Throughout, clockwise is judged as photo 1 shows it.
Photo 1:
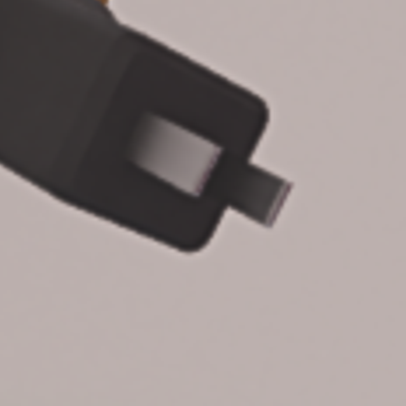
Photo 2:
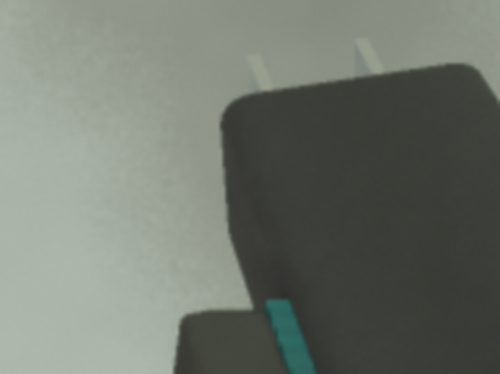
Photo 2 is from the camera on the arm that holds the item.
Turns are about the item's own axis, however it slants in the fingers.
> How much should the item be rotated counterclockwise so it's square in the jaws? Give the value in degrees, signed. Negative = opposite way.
10
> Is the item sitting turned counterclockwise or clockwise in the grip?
clockwise
